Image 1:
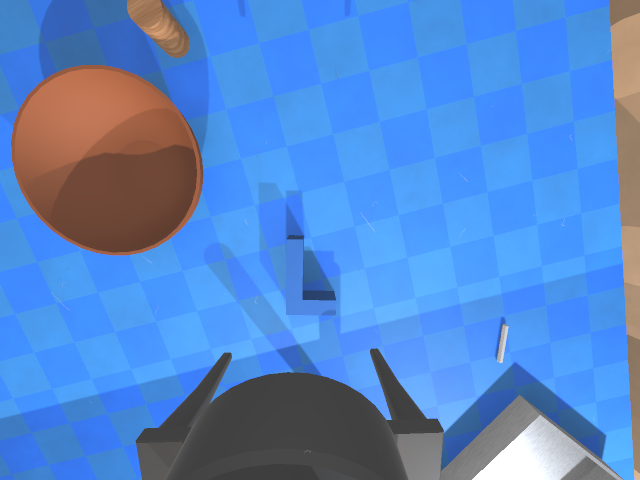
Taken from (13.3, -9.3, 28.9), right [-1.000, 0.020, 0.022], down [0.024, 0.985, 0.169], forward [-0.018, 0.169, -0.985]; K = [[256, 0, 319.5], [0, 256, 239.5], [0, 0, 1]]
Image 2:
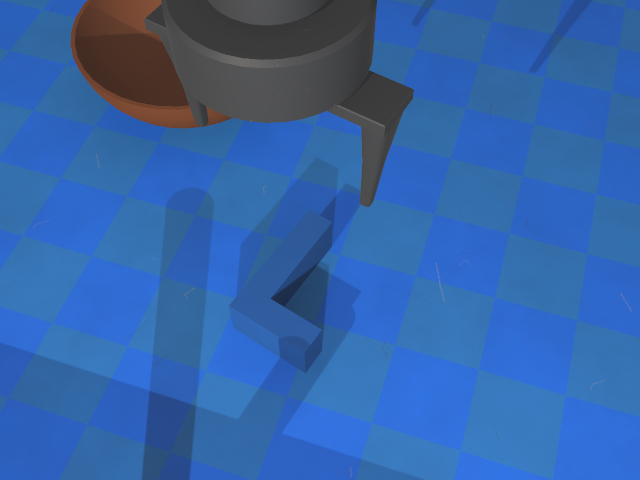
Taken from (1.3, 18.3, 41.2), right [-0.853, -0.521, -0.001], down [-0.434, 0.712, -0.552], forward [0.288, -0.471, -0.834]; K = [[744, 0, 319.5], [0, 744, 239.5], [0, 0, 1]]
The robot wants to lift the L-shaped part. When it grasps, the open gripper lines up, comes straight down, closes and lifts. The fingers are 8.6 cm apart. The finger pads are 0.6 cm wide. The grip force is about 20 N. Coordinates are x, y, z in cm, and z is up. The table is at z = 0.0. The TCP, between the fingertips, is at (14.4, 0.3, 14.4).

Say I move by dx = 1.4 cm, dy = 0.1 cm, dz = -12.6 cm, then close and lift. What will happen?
It's held firmly, and lifts cleanly.

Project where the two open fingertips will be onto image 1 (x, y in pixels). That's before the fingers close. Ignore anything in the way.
(255, 287) and (333, 285)

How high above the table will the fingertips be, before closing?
1.8 cm

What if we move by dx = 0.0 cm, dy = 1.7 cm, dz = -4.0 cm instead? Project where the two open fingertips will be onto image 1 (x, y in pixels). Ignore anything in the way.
(250, 344) and (359, 341)

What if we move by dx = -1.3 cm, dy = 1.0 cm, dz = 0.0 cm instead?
(253, 370) and (390, 366)

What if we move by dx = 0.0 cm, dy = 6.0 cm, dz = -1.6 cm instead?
(245, 416) and (364, 413)

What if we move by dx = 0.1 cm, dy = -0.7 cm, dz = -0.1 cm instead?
(229, 344) and (368, 340)
